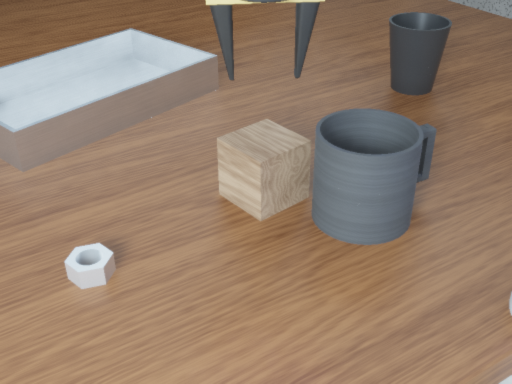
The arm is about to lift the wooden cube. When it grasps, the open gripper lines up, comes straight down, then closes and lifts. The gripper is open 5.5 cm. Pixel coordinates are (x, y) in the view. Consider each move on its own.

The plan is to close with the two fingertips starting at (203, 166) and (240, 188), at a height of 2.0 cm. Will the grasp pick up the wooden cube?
No.

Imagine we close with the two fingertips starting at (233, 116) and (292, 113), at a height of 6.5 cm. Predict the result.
The fingers miss it, and close on air.
